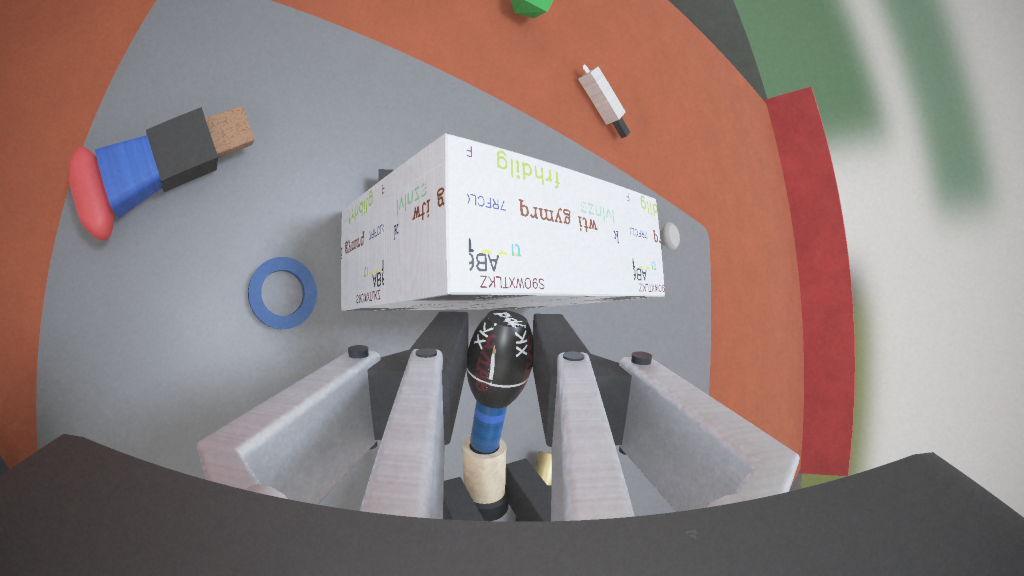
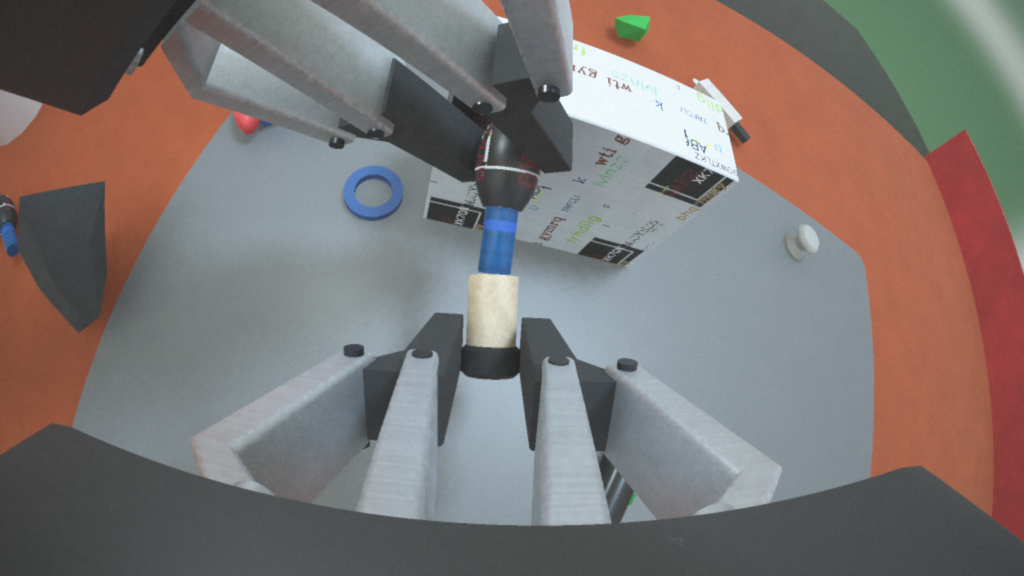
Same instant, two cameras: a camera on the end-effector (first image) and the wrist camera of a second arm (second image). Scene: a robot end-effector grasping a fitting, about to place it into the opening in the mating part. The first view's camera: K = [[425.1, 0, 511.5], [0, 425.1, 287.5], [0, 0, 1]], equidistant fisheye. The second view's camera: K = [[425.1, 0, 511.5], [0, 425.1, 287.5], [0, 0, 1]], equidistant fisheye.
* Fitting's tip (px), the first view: (484, 443)
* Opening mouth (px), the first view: (484, 445)
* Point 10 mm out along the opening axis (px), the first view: (484, 422)
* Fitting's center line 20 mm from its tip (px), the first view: (492, 398)
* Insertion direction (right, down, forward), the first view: [-0.03, 0.97, 0.24]
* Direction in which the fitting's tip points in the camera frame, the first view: [-0.17, 0.93, 0.32]
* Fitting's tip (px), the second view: (494, 273)
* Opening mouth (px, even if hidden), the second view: (493, 276)
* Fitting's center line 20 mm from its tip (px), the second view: (502, 210)
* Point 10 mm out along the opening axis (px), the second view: (495, 245)
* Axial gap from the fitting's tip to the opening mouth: 1.0 mm
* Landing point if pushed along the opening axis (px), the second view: (493, 276)
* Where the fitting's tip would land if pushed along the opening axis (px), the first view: (484, 445)
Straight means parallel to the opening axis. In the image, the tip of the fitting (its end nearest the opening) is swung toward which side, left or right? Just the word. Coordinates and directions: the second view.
left
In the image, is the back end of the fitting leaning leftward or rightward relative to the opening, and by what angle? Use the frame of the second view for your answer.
Rightward, 5°
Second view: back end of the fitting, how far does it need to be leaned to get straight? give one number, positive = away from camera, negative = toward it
+8°
